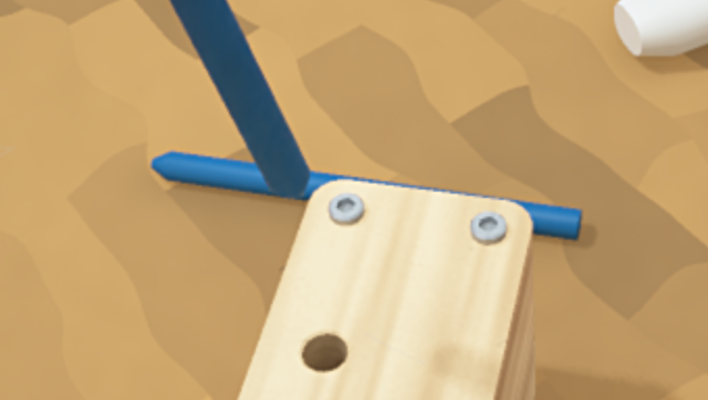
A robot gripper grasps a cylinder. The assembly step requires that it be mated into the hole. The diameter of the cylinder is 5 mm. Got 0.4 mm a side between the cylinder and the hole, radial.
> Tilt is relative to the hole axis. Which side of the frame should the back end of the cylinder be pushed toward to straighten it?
Right

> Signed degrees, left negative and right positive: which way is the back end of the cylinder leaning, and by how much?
-11°

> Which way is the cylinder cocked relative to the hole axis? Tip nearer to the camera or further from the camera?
further

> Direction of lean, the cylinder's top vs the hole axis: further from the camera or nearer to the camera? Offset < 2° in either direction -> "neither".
nearer

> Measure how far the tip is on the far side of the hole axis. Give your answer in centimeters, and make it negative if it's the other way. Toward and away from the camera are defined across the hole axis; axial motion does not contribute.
0.24

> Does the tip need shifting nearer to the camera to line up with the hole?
yes
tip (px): (296, 192)
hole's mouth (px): (324, 351)
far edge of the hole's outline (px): (321, 332)
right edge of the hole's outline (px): (347, 346)
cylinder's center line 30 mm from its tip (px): (209, 20)
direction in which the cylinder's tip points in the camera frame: [0.20, 0.64, 0.74]
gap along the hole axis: 2.72 cm
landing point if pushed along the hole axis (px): (322, 335)
